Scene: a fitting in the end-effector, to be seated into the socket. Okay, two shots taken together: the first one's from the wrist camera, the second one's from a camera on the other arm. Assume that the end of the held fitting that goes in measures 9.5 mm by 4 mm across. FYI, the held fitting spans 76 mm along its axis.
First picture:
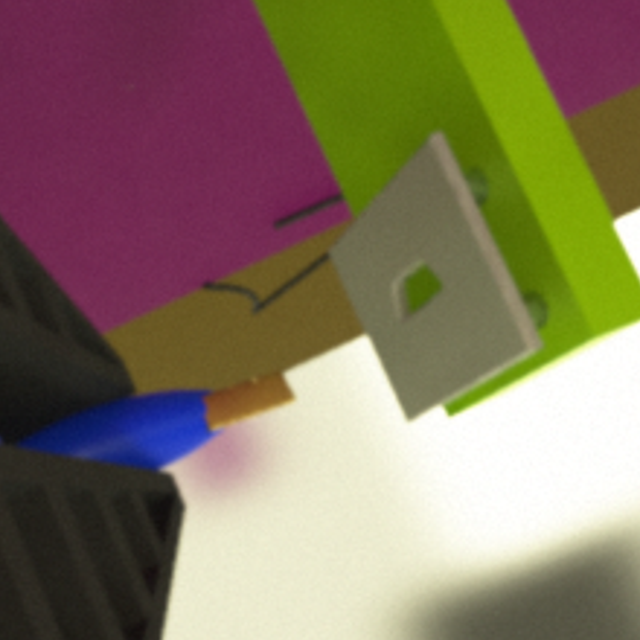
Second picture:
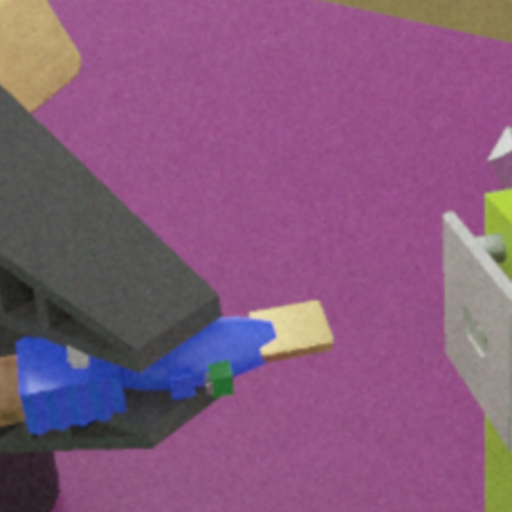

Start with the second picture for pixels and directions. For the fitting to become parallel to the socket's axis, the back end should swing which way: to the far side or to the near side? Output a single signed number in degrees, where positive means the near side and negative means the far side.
0
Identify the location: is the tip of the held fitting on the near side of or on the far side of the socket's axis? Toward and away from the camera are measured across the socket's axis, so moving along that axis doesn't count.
near side
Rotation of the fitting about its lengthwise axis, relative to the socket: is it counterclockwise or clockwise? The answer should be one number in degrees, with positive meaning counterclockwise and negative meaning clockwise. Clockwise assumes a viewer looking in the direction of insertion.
-13
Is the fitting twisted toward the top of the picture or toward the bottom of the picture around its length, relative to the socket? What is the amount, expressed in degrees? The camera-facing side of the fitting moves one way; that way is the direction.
down, 13°
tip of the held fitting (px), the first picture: (274, 389)
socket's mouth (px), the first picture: (413, 289)
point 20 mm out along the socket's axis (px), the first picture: (288, 328)
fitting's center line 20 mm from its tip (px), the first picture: (120, 442)
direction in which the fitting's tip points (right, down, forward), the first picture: [0.83, -0.33, 0.45]
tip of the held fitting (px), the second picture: (326, 328)
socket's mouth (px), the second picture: (474, 332)
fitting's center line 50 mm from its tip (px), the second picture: (6, 390)
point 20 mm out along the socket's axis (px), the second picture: (359, 356)
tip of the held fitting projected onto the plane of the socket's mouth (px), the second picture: (475, 299)
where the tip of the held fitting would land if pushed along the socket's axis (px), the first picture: (434, 334)
